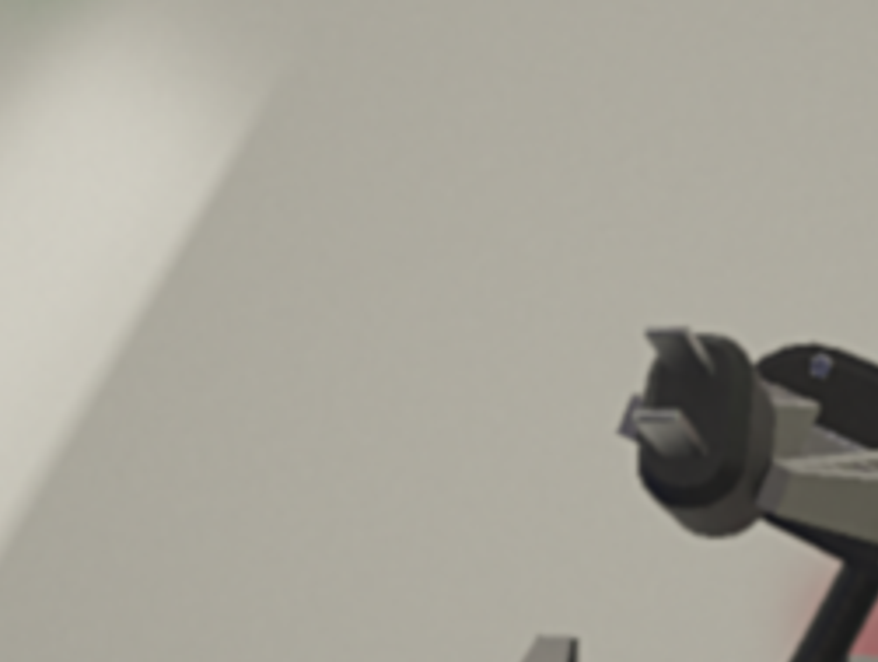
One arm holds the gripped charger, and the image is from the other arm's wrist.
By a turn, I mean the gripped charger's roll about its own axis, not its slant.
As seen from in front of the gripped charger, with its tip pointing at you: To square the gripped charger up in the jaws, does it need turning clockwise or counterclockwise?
Clockwise

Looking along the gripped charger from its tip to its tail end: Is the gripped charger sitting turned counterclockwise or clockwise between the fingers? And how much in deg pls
25° counterclockwise
